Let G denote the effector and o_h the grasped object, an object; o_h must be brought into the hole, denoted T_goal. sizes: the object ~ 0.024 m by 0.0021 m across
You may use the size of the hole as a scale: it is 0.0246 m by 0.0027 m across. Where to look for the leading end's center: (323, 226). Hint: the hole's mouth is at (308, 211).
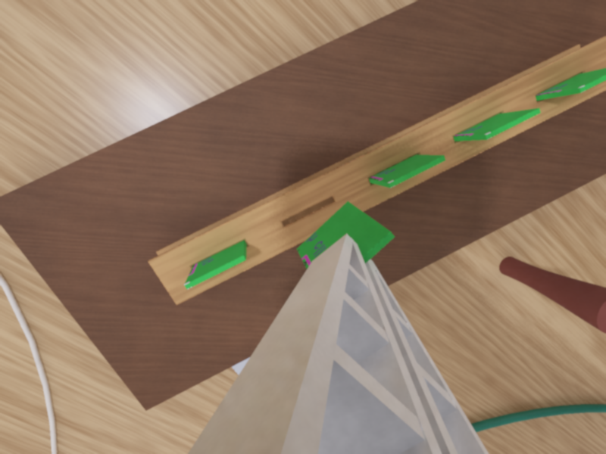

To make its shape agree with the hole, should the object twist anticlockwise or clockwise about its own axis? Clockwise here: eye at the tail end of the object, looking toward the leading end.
Clockwise
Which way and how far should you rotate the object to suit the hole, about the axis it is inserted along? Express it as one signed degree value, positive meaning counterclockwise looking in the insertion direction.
-18°
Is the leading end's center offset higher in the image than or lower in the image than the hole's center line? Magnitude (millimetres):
0.0 mm
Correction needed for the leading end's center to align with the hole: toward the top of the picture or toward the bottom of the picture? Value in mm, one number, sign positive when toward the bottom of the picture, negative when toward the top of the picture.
0.0
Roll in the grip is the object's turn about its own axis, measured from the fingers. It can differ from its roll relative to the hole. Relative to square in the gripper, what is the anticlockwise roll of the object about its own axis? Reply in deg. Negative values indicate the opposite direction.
0
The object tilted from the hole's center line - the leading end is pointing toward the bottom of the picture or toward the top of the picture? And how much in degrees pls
Up, 5°
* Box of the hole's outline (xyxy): [281, 196, 335, 227]
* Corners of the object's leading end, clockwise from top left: (296, 248), (347, 200), (351, 205), (300, 252)
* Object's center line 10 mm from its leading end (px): (332, 236)
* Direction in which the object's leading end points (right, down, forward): [-0.21, -0.31, 0.93]
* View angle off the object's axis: 24°
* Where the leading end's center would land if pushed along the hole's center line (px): (308, 211)
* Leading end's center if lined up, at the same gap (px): (323, 226)
